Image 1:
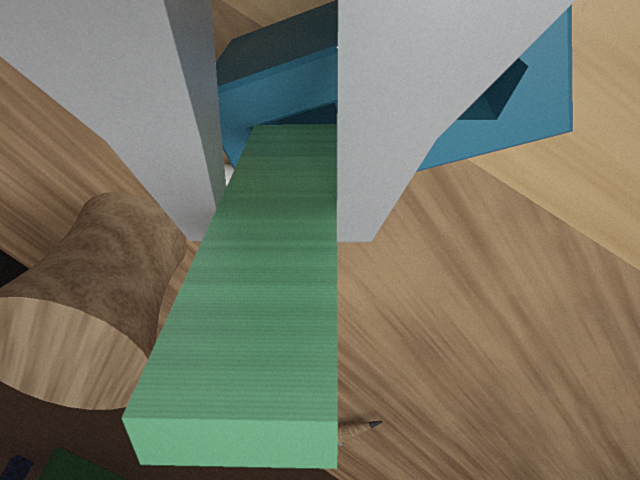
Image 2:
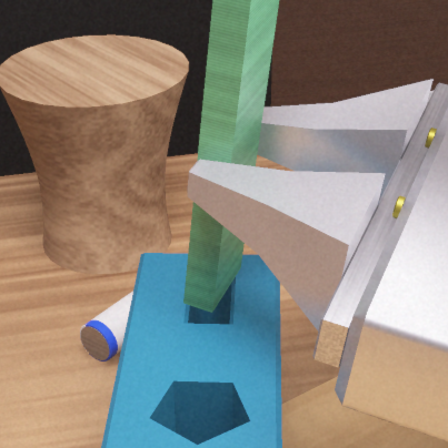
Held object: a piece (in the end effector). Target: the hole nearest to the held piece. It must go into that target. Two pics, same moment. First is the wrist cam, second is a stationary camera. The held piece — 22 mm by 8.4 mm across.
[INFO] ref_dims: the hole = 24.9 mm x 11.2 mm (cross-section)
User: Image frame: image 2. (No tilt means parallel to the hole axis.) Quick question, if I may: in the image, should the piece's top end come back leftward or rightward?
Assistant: It should come back 5.9° leftward.
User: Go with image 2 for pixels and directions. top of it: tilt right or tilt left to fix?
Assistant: left
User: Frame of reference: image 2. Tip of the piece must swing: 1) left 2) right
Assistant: 2
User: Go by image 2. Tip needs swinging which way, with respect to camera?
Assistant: Toward the camera.
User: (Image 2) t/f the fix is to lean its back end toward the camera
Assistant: false
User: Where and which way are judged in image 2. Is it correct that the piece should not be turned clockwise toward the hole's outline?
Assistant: Yes
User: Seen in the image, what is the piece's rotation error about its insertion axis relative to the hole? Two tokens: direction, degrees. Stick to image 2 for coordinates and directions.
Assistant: clockwise 18.5
